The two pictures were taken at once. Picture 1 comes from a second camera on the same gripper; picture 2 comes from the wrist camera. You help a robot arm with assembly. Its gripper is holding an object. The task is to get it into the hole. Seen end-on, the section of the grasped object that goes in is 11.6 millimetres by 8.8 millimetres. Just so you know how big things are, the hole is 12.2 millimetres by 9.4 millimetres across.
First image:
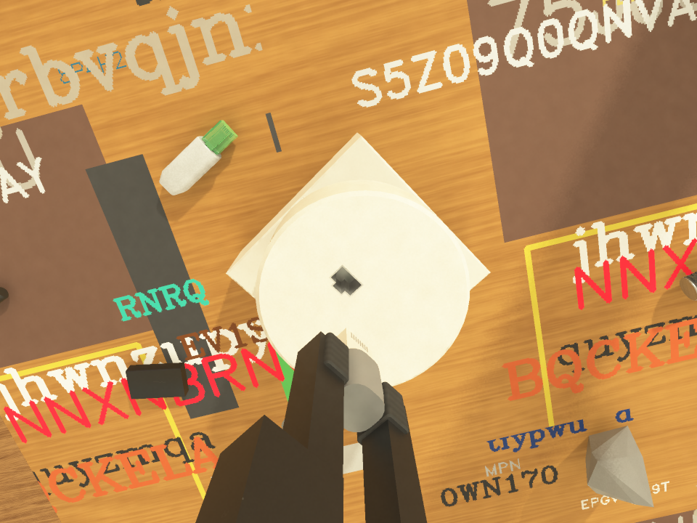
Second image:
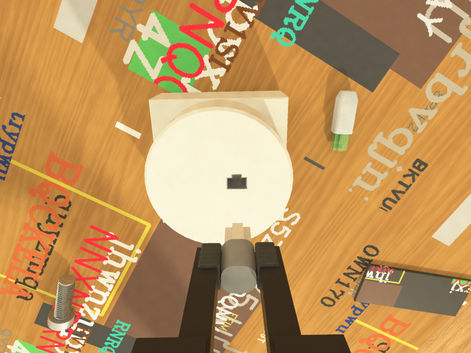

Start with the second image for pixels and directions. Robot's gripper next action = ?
It's lined up and straight, so slide it straight in.
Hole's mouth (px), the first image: (346, 281)
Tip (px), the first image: (351, 345)
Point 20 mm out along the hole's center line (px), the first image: (347, 298)
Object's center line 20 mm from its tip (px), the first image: (354, 379)
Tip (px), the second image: (237, 232)
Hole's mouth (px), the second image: (236, 183)
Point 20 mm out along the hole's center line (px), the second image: (237, 196)
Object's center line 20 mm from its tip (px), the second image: (238, 258)
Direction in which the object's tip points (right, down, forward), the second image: [0.00, -0.36, 0.93]
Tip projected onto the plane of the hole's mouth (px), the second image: (236, 183)
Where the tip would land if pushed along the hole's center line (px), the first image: (346, 280)
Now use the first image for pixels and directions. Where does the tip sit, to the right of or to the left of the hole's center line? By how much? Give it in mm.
0 mm
